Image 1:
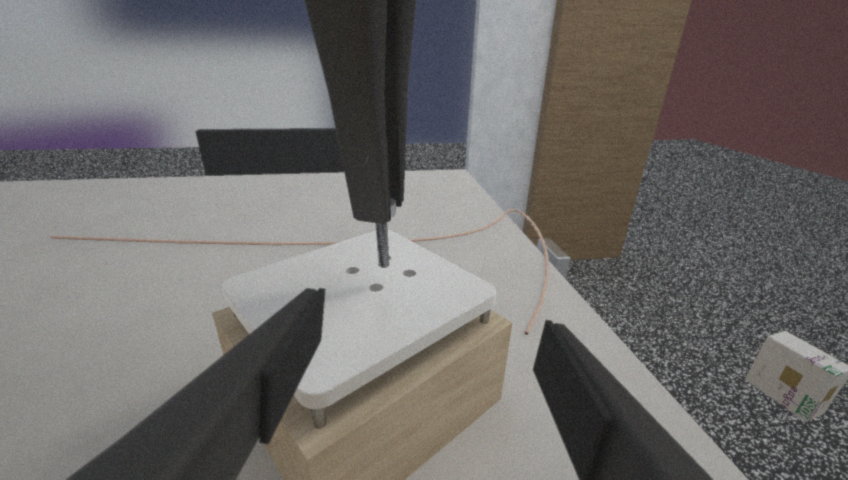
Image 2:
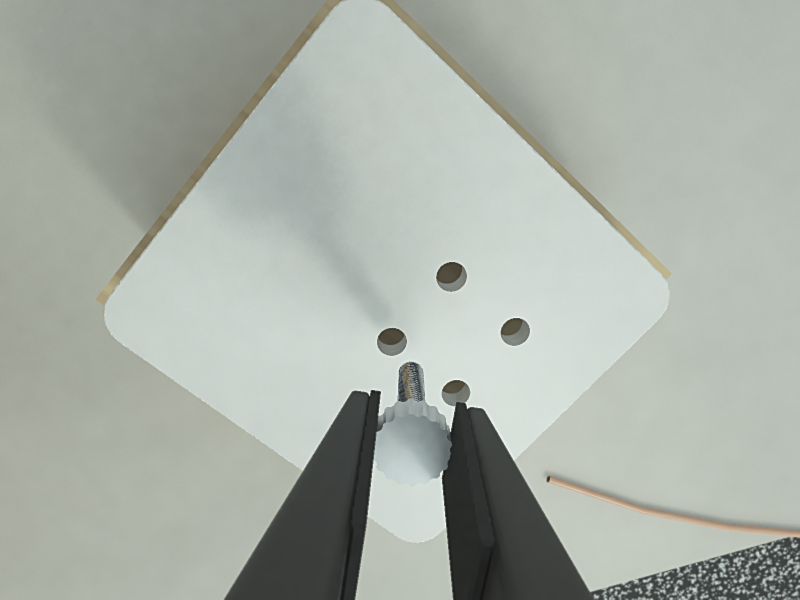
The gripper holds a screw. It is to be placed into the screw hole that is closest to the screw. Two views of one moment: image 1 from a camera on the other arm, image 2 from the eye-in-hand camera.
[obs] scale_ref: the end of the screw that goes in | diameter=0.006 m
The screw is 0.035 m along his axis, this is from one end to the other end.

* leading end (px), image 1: (383, 265)
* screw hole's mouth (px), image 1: (376, 287)
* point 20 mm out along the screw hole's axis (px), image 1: (374, 252)
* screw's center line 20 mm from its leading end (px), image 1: (381, 230)
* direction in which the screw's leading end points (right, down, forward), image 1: [0.00, 0.86, 0.50]
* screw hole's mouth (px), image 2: (391, 341)
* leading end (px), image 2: (411, 372)
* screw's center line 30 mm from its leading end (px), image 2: (411, 437)
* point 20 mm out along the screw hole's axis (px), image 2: (395, 374)
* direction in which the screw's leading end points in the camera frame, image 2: [0.02, -0.28, 0.96]
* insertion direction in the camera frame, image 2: [-0.06, -0.29, 0.96]
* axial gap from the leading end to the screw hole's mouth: 11.2 mm
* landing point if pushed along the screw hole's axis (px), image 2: (407, 354)
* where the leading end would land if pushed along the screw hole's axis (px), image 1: (384, 283)

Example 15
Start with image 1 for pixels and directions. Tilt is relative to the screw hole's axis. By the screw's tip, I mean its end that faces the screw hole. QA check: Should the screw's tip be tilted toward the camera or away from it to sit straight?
The tip should be tilted 3.8° toward the camera.

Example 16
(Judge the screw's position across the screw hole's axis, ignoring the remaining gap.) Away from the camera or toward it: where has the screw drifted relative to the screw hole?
Away from it

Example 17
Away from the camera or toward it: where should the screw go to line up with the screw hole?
Toward it

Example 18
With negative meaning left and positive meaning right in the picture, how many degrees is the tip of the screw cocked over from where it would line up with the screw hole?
1.6°

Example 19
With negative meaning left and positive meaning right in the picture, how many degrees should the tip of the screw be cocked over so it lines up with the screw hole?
-1.6°

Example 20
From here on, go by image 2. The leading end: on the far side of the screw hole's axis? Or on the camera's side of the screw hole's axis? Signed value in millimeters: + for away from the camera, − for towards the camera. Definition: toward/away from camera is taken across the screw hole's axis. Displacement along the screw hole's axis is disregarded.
4.0

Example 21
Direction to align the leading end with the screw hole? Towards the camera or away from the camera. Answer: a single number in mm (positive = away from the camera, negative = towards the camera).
-4.0

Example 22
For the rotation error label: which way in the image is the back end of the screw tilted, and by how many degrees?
Left, 4.0°

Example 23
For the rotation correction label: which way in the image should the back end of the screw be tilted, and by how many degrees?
Right, 4.0°
